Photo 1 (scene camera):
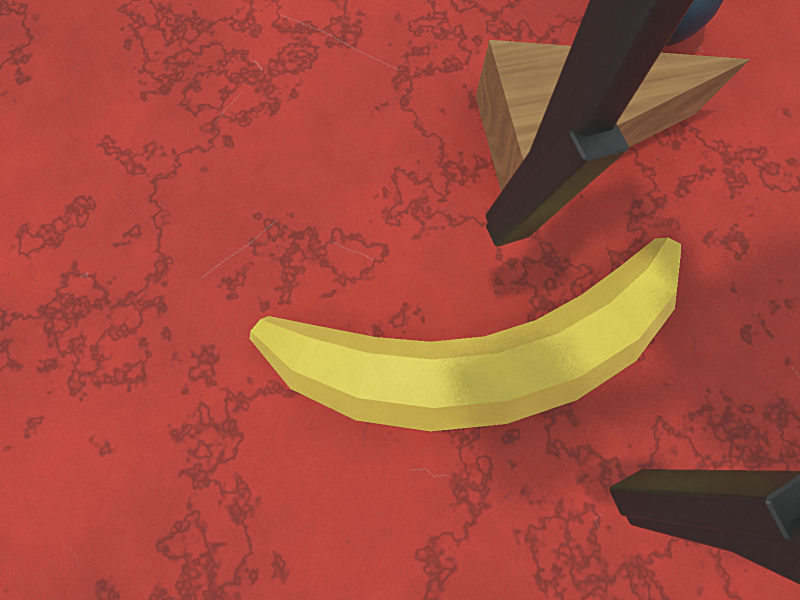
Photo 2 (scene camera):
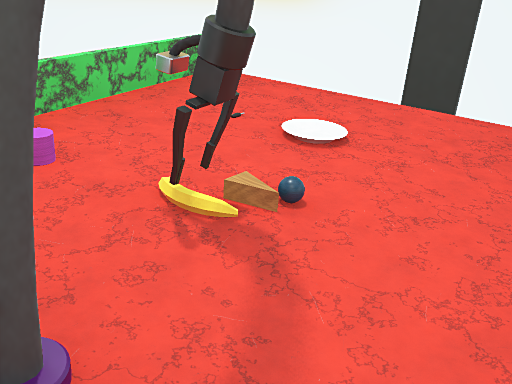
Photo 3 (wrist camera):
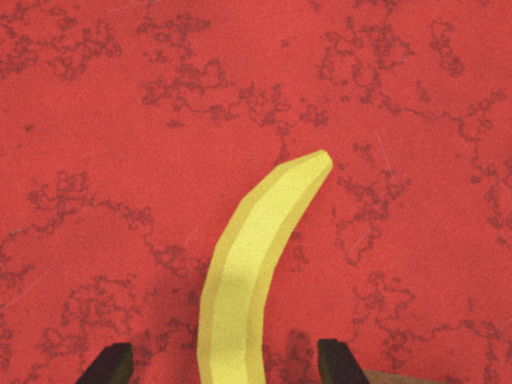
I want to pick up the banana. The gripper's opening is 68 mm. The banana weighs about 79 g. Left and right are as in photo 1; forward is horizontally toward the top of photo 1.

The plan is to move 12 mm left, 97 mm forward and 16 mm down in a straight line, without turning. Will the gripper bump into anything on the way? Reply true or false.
false
